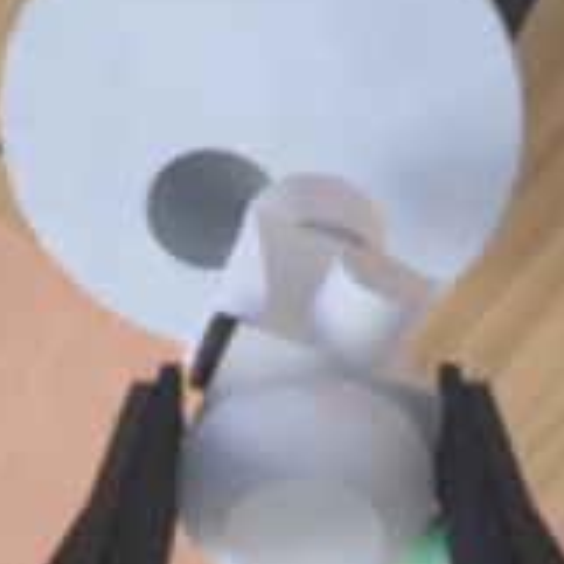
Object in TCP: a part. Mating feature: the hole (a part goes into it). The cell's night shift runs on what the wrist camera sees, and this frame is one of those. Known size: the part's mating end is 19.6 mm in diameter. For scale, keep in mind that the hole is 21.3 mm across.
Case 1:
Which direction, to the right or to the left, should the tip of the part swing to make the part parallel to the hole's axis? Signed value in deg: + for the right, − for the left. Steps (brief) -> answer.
Tip at (312, 233)
50 mm back along its center line: (306, 469)
If it were straight, that would be at (310, 465)
The difference has a component of 3.6 px to the left
At about 9.82 px/mm, that's 3.6 / 9.82 = 0.4 mm
Its tail end leans asin(0.4 / 50) = 0° that way
Answer: 0
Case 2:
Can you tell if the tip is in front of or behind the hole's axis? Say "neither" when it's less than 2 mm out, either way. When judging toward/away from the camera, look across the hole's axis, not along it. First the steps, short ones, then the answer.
Tip at (312, 233), hole at (213, 211)
Gap along the axis ≈ 20.7 mm
Pushed straight in, it lands at (312, 169)
Its miss has a component of 50.3 px toward the viewer
Scale that way ≈ 5.83 px/mm
Offset = 50.3 / 5.83 = 8.6 mm
Answer: in front
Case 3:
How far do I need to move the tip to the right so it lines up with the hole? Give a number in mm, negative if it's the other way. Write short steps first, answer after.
Tip at (312, 233), hole at (213, 211)
Gap along the axis ≈ 20.7 mm
Pushed straight in, it lands at (312, 169)
Its miss has a component of 95.7 px to the right
Scale that way ≈ 6.5 px/mm
Offset = 95.7 / 6.5 = 14.7 mm
Answer: -14.7
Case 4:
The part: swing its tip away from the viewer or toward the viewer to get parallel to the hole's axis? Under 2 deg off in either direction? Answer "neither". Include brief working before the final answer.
Tip at (312, 233)
50 mm back along its center line: (306, 469)
If it were straight, that would be at (310, 465)
The difference has a component of 4.2 px away from the viewer
At about 7.58 px/mm, that's 4.2 / 7.58 = 0.6 mm
Its tail end leans asin(0.6 / 50) = 1° that way, so its tip points toward the viewer
Answer: neither
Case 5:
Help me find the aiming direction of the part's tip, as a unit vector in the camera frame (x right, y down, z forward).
[0.05, -0.46, 0.89]
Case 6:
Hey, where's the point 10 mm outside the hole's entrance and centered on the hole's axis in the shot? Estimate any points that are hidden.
(207, 242)
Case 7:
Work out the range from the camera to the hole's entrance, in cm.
18.7 cm
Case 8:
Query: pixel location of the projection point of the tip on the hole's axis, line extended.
(201, 278)
